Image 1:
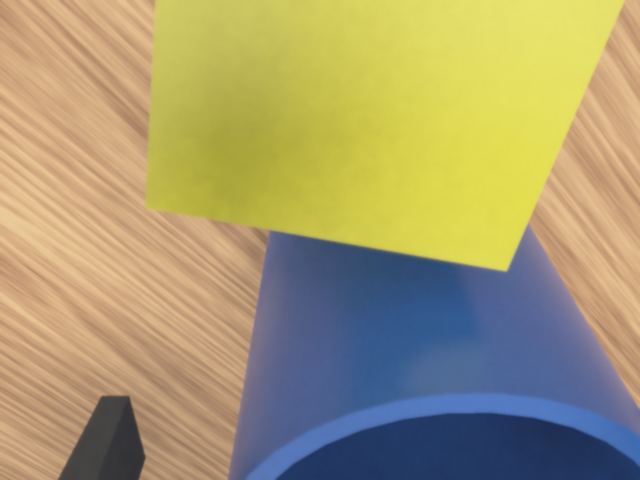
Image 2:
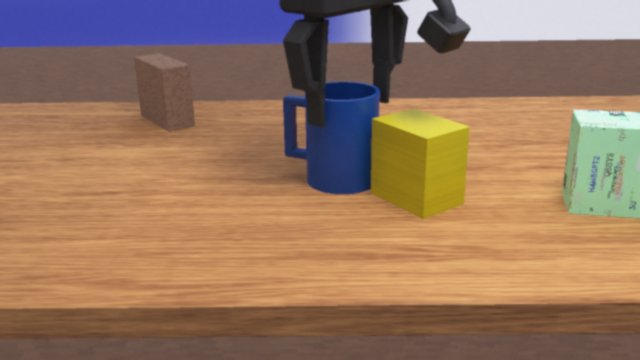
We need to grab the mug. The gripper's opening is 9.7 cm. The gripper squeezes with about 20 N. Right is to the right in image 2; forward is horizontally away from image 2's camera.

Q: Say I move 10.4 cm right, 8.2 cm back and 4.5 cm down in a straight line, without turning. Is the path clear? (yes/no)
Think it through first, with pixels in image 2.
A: Path of the gripper's tip: (350, 112) to (466, 184)
Height above the table: 7.2 cm to 2.7 cm
Nothing is in the way.
Answer: yes
